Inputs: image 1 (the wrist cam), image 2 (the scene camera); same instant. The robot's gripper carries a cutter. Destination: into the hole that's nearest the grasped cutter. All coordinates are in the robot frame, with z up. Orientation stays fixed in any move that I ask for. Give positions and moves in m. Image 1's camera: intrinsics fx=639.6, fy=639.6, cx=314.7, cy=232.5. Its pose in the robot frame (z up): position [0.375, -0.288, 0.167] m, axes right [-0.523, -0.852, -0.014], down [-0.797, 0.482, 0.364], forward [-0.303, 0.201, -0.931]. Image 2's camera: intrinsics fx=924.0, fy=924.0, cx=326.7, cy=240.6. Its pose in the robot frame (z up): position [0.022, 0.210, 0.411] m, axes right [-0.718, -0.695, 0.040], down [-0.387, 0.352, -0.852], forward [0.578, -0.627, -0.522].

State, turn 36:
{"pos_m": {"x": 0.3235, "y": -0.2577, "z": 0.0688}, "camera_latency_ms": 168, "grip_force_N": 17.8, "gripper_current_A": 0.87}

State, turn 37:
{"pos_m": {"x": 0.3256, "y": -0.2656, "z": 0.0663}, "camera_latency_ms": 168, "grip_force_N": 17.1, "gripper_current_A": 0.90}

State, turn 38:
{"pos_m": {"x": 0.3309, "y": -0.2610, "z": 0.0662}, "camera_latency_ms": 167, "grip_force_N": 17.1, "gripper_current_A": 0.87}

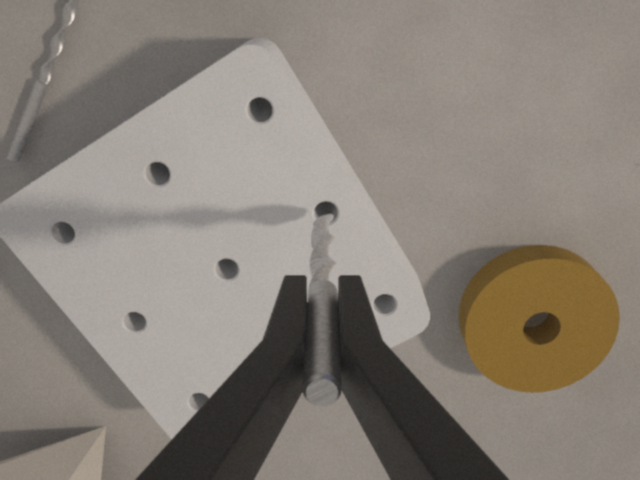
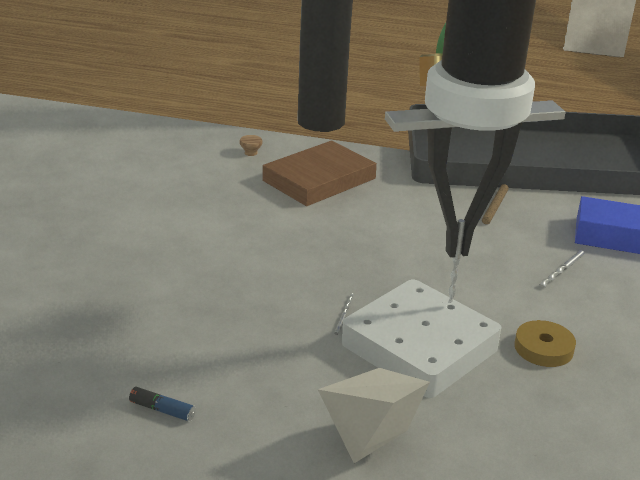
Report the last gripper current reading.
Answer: 0.87 A

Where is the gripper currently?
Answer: {"x": 0.3309, "y": -0.2610, "z": 0.0662}

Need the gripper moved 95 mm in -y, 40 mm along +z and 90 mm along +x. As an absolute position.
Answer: {"x": 0.4209, "y": -0.3560, "z": 0.1062}
